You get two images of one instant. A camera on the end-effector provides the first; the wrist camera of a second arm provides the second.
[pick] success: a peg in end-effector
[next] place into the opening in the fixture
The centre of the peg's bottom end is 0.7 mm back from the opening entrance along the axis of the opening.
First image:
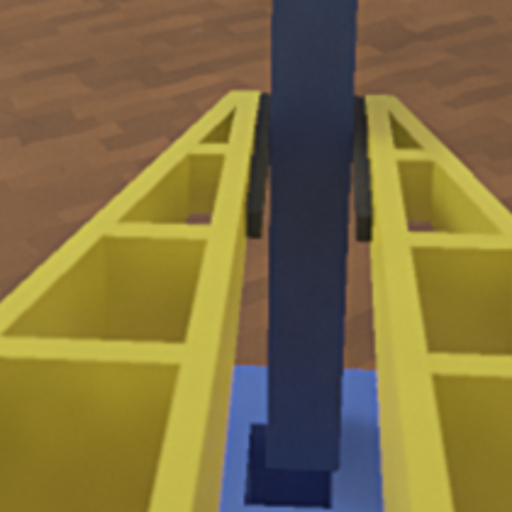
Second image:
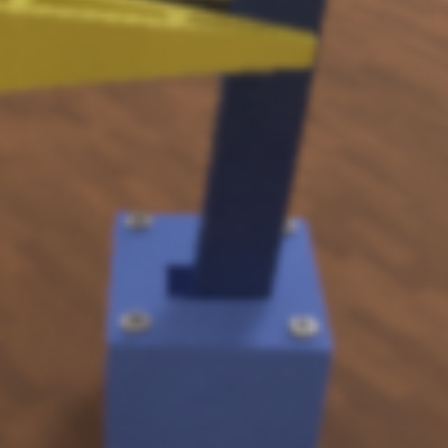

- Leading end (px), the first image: (303, 441)
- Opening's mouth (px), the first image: (289, 464)
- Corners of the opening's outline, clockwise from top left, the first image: (250, 423), (332, 426), (332, 509), (243, 505)
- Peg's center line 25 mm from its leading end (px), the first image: (306, 310)
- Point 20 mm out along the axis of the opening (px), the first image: (290, 365)
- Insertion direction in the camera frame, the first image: [0.01, 0.90, 0.44]
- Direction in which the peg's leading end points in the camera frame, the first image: [0.00, 0.93, 0.38]
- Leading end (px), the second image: (230, 285)
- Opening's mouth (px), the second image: (209, 281)
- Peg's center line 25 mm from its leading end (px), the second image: (248, 179)
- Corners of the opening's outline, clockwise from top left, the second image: (166, 263), (249, 265), (254, 301), (166, 298)
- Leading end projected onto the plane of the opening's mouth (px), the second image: (230, 287)
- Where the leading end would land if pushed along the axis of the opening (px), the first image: (303, 445)

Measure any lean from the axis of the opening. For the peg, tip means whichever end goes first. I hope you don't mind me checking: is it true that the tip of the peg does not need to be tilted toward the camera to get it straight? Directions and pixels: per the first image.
Yes

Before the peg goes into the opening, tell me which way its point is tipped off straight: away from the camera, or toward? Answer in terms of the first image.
Toward

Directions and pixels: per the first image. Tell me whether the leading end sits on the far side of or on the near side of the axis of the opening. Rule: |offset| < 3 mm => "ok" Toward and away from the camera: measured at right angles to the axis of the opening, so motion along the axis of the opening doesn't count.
Far side

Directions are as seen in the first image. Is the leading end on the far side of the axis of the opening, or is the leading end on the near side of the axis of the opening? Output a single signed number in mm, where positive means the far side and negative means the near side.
4

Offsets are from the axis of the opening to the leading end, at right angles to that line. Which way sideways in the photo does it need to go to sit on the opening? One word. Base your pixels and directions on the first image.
left

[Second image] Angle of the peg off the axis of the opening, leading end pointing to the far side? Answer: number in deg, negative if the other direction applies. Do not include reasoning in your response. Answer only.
0

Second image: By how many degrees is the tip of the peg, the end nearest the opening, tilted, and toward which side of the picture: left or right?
4° to the left
